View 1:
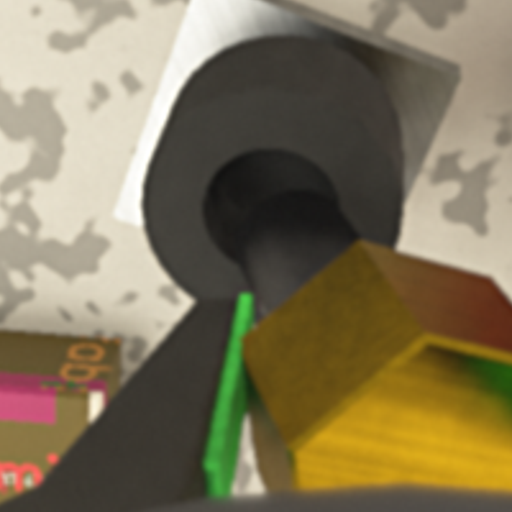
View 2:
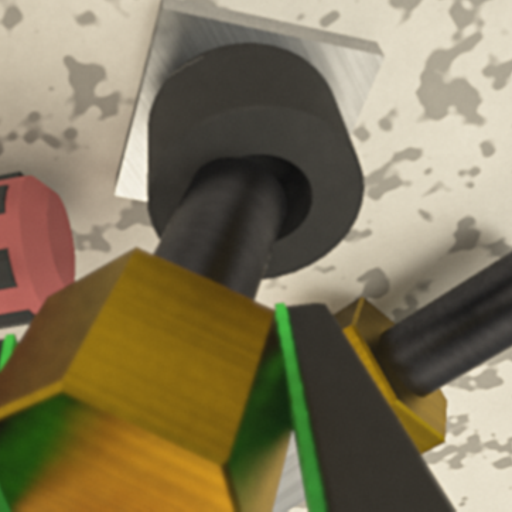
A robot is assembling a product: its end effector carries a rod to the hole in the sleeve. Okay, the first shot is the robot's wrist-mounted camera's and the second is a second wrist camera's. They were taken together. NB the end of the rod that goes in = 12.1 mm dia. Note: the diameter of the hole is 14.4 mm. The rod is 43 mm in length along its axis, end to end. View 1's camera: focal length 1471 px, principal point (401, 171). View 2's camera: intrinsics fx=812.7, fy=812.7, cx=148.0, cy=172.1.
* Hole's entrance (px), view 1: (271, 212)
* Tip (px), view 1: (292, 242)
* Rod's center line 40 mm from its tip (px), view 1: (429, 461)
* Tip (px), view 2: (237, 198)
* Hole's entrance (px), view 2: (255, 201)
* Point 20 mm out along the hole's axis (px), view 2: (276, 314)
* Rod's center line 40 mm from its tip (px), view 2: (118, 472)
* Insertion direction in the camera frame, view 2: [0.00, -0.56, 0.83]
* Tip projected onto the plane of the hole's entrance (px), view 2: (235, 188)
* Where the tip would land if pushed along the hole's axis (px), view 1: (294, 233)
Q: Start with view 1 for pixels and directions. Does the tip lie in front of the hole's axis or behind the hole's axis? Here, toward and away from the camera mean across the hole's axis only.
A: Behind
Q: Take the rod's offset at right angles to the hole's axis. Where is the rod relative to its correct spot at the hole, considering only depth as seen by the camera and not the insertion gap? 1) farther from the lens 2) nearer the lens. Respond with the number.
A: 1
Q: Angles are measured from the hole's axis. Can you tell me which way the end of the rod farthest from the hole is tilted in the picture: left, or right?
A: Right
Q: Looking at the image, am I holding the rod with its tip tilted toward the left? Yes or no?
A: Yes
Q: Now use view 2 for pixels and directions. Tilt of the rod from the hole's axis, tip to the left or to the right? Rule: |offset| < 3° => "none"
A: Right
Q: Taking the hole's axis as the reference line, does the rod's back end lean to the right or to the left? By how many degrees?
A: Left, 19.4°
